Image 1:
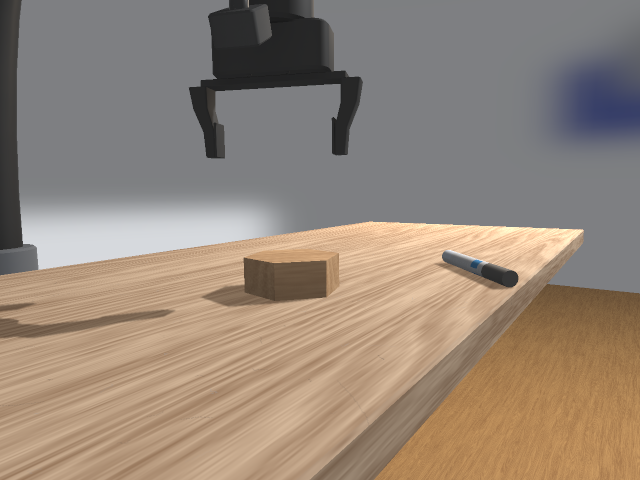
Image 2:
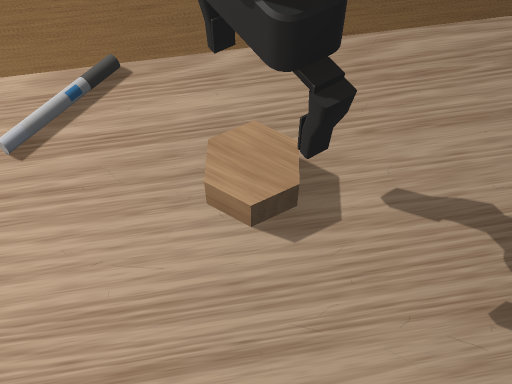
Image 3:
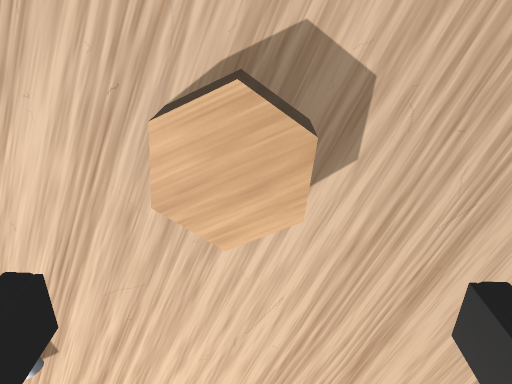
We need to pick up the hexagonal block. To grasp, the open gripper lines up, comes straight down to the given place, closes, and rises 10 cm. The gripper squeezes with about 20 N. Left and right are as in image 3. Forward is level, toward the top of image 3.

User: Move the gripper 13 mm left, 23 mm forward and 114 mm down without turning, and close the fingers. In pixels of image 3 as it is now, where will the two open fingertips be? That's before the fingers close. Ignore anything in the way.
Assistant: (129, 110) and (336, 114)

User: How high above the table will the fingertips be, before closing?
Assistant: 8 mm

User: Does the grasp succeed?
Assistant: Yes.
